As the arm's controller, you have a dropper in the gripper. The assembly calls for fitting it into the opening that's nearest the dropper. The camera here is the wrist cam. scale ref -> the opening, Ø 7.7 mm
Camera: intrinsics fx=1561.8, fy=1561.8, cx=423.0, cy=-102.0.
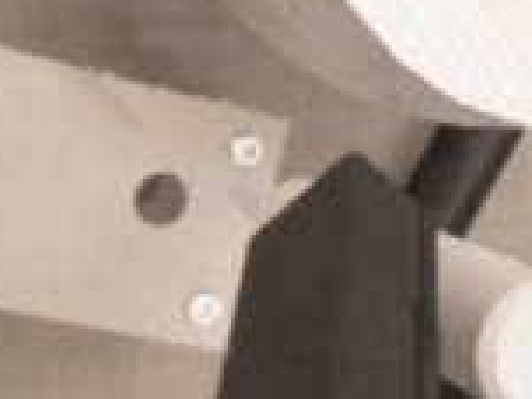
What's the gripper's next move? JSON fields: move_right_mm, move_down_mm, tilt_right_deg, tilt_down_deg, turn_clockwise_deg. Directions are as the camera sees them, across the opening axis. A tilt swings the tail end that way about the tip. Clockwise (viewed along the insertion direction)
{"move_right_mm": -3.6, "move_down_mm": 4.1, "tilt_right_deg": 0, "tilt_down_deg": 0, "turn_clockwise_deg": 0}
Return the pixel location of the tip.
(215, 184)
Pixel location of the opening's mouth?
(161, 199)
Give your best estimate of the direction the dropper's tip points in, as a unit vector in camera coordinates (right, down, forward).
[-0.36, 0.05, 0.93]
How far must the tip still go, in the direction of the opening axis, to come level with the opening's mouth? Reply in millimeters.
Unclear from nearly end-on: about 0 to 24 mm. A look from the side would help.
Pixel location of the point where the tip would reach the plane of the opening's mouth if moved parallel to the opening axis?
(186, 169)
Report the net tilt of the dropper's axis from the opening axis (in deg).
0
